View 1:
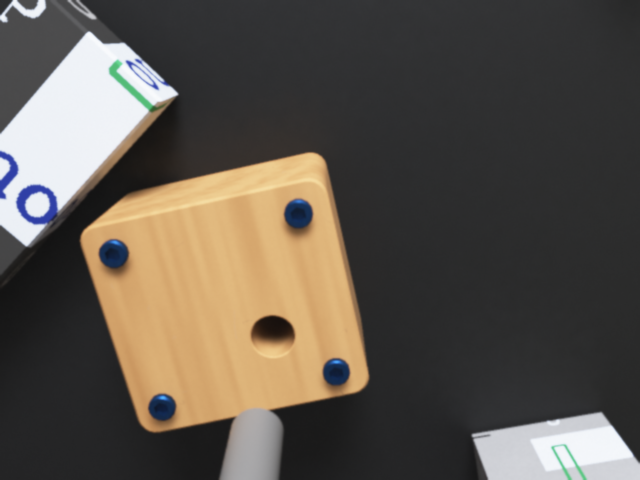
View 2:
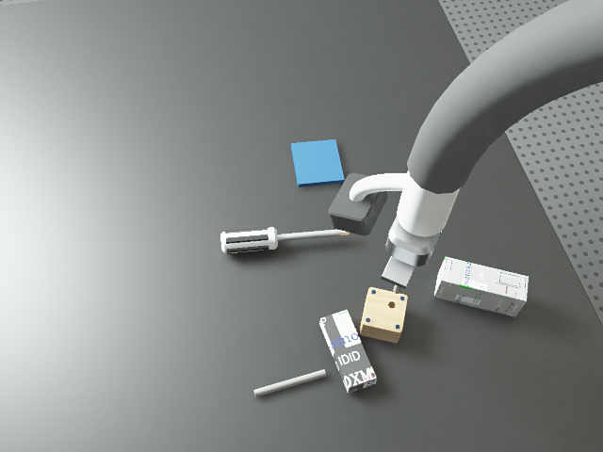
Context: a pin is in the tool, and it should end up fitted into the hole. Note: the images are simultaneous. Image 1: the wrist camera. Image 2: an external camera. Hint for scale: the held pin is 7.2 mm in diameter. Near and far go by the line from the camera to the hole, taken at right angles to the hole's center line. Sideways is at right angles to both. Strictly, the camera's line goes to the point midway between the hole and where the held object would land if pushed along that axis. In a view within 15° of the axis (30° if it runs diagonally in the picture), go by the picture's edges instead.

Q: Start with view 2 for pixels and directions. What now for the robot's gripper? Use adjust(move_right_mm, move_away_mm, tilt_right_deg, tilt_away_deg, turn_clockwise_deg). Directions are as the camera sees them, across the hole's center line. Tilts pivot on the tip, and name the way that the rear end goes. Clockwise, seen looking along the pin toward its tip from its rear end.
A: adjust(0.0, 0.0, 0, 0, 0)
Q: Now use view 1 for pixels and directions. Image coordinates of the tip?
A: (257, 431)
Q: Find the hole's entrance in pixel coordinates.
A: (272, 336)
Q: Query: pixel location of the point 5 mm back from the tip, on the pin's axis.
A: (254, 451)
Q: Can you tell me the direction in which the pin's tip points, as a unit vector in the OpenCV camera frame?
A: [0.00, -0.28, 0.96]
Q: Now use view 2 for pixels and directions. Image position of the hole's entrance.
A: (392, 304)
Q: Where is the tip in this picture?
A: (397, 290)
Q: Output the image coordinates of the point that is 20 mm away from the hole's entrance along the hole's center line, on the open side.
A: (395, 296)
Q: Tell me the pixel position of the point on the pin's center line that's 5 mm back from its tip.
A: (397, 288)
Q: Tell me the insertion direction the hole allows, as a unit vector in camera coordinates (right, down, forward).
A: [-0.03, 0.54, 0.84]
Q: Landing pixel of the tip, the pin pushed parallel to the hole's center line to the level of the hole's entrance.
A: (392, 305)
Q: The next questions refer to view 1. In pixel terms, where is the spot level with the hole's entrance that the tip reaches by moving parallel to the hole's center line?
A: (272, 336)
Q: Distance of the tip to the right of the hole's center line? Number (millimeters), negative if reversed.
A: 0.0
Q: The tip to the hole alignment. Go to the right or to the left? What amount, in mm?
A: 0.0 mm
